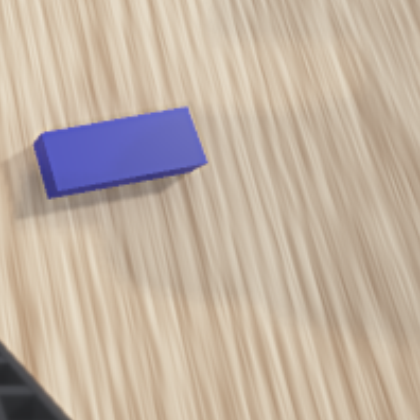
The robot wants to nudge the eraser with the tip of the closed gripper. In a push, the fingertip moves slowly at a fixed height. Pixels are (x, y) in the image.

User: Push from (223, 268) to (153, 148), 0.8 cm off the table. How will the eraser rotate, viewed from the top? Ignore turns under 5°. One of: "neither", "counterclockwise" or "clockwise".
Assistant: counterclockwise
